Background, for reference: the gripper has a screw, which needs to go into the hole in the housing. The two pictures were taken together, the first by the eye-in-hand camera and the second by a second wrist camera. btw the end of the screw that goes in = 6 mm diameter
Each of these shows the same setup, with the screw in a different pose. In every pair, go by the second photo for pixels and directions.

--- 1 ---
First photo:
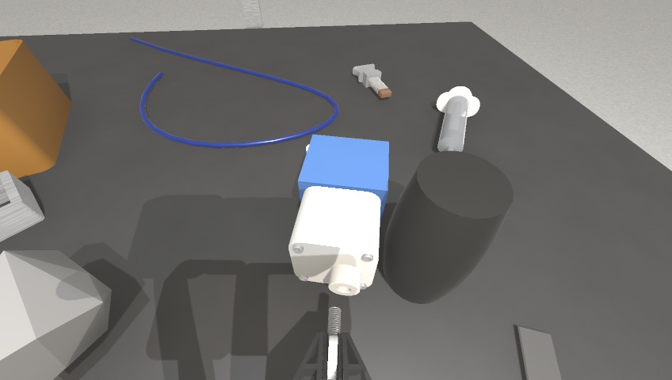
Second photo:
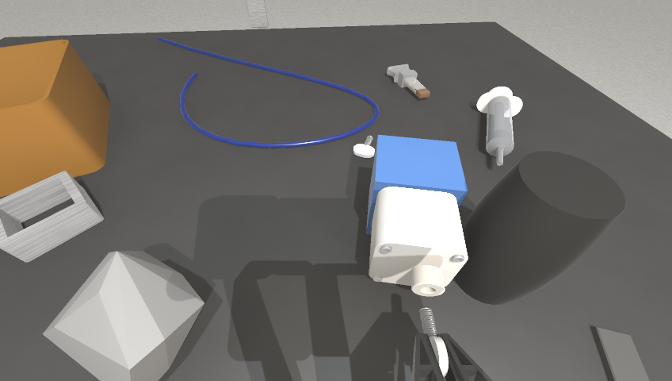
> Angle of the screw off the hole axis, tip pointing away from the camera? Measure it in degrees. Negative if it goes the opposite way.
+7
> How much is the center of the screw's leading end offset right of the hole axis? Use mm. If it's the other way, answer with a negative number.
-1.9
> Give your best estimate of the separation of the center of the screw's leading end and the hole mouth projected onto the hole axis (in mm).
11.5

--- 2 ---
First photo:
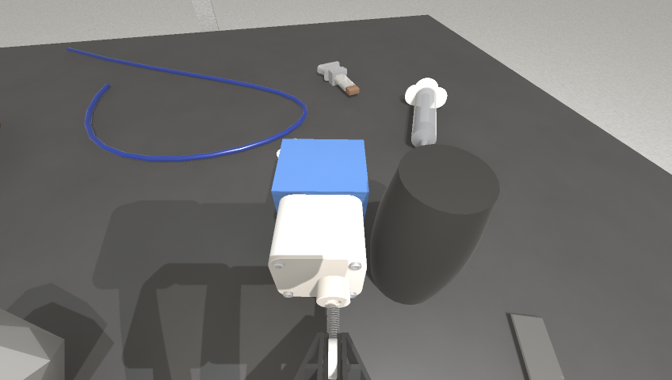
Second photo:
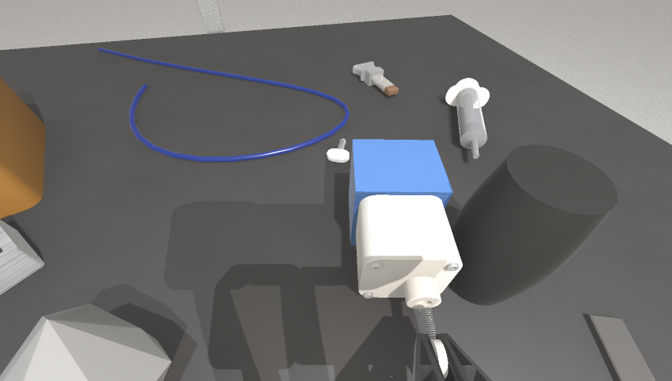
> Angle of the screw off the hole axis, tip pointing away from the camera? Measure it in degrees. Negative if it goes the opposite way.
0
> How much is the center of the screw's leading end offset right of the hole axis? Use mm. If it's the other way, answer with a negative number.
0.0
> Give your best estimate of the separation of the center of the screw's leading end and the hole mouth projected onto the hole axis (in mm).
2.5

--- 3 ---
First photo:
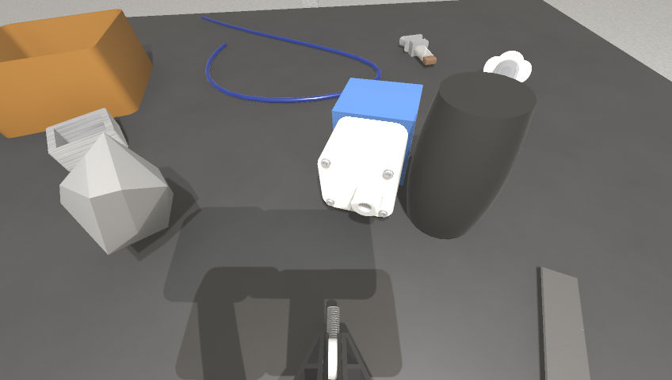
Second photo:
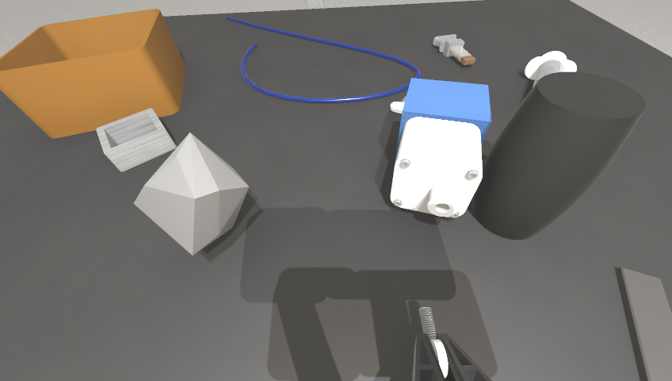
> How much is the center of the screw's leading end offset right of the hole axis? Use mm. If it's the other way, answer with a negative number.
-4.1
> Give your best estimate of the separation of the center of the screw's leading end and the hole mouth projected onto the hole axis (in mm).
52.8

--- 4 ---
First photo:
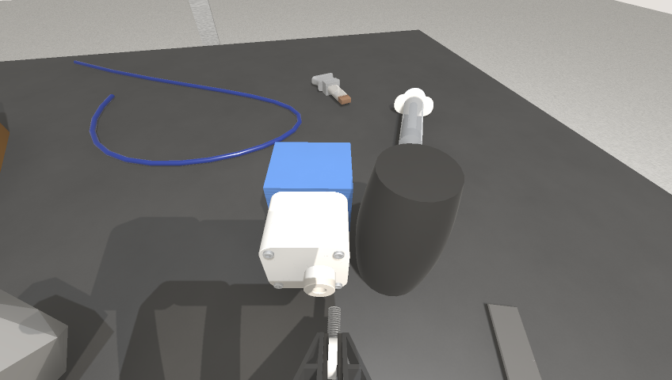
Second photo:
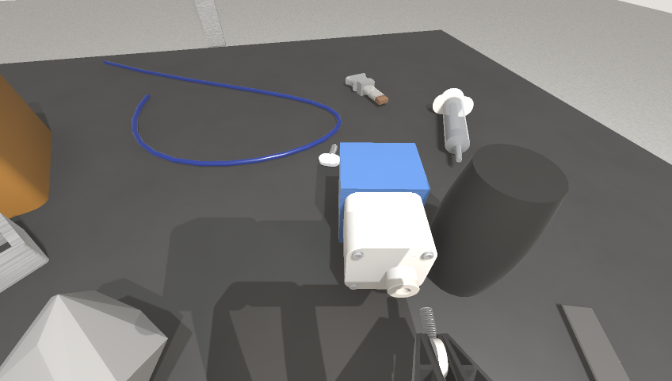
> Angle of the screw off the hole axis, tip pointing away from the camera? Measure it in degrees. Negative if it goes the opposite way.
+1
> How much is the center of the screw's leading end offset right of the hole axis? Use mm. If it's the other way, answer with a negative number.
+9.0
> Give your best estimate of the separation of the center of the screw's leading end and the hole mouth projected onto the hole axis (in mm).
10.8
